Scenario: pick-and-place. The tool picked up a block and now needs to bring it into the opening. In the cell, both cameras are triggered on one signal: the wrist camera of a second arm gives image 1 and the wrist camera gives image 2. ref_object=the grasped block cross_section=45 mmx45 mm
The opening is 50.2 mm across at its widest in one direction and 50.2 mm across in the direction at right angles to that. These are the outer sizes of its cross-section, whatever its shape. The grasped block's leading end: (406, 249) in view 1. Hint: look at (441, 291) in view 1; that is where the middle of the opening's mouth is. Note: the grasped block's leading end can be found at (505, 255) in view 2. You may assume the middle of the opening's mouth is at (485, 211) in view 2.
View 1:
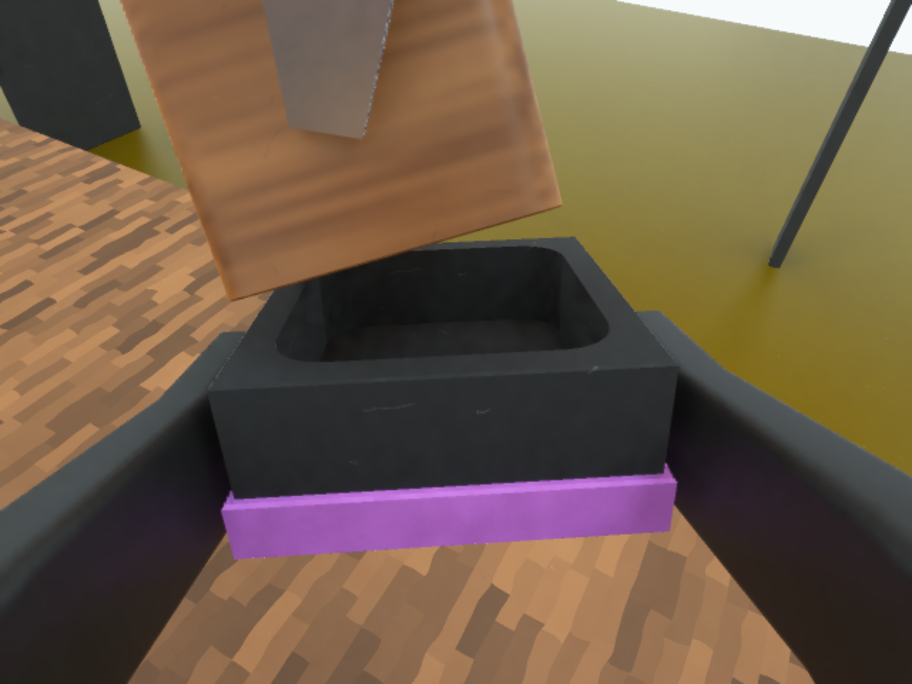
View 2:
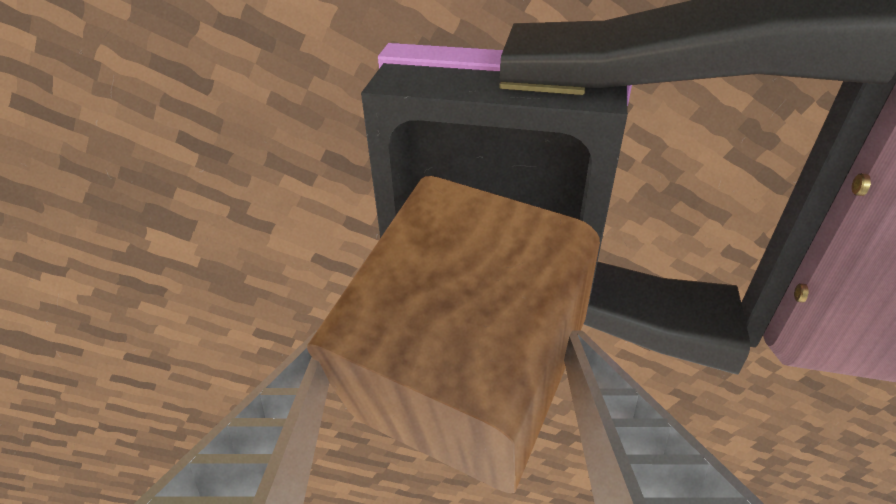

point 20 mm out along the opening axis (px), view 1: (436, 175)
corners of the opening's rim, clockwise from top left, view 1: (321, 254), (556, 244), (624, 346), (262, 365)
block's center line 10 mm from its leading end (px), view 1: (387, 186)
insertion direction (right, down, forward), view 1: [0.03, 0.90, 0.44]
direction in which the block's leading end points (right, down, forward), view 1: [0.27, 0.94, 0.19]
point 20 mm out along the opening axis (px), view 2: (471, 261)
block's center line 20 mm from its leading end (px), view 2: (472, 318)
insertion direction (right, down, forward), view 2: [0.22, -0.65, 0.73]
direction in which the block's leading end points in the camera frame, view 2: [0.45, -0.75, 0.49]
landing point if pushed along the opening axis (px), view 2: (511, 230)
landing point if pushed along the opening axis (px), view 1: (411, 308)

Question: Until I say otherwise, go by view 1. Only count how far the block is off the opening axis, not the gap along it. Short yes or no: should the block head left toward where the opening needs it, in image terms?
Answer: No

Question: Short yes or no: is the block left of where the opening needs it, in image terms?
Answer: Yes

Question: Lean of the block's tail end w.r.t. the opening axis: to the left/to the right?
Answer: left

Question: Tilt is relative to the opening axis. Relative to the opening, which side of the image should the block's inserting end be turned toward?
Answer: Left

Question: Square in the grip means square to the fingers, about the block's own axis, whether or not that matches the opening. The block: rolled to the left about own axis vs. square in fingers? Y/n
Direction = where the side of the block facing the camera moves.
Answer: no

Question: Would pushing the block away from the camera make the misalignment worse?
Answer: No

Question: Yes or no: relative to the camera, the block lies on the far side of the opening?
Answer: No

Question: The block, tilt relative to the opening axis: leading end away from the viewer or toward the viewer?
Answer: toward

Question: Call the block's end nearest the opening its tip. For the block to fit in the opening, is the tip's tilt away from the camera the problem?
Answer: No

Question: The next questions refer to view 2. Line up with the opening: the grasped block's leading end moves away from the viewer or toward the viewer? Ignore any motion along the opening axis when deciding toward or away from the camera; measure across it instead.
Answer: toward

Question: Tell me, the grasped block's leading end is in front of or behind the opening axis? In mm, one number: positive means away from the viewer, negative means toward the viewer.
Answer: +4.1
